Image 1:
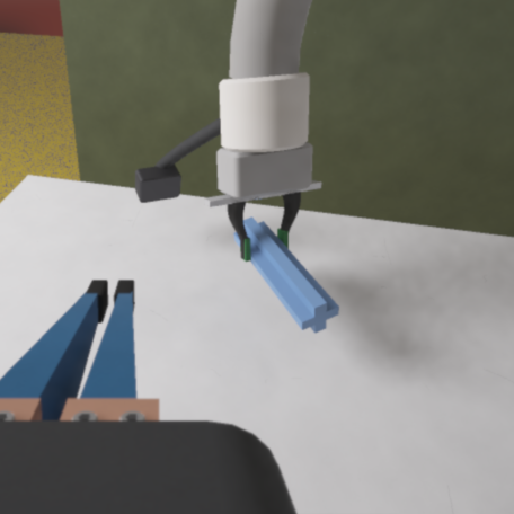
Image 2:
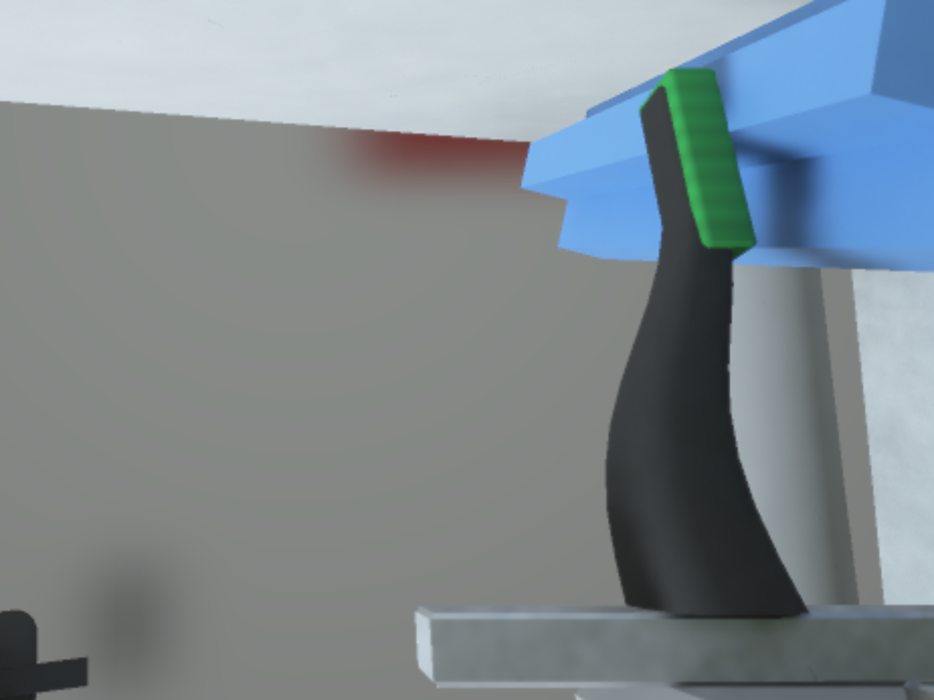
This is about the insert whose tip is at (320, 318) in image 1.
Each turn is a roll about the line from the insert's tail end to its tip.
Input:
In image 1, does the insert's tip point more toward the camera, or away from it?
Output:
Toward
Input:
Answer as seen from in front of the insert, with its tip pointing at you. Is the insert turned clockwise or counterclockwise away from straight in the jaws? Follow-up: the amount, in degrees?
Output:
14.8 degrees counterclockwise
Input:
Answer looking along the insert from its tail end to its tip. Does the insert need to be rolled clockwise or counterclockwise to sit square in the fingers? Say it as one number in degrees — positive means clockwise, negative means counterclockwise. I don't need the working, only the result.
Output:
-14.8
